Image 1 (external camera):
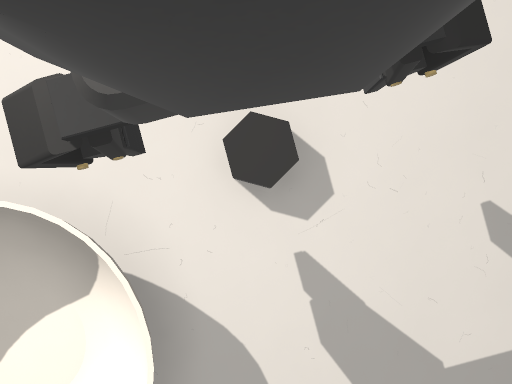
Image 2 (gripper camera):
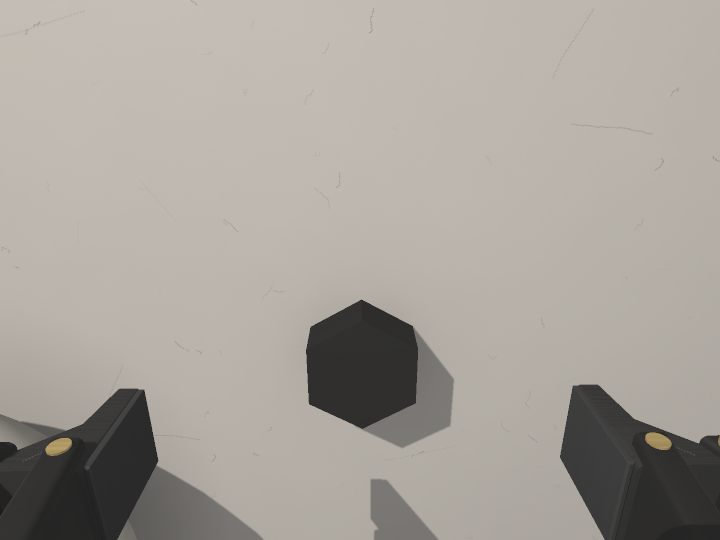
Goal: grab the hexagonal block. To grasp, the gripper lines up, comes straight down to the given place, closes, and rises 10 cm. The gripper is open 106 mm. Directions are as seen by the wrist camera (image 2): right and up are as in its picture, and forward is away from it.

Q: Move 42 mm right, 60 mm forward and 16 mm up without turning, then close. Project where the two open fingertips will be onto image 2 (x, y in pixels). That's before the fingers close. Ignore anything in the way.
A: (330, 332) and (608, 329)

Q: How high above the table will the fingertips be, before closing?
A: 5 mm

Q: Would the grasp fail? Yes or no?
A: Yes

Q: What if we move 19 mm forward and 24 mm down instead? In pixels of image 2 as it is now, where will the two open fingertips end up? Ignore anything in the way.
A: (180, 487) and (537, 483)

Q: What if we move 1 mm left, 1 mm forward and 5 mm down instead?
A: (150, 445) and (561, 441)

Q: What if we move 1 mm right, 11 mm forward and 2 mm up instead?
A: (172, 405) and (551, 402)

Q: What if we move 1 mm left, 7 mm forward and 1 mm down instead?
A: (158, 421) and (549, 417)

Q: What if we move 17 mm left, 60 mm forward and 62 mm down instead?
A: (176, 538) and (454, 535)
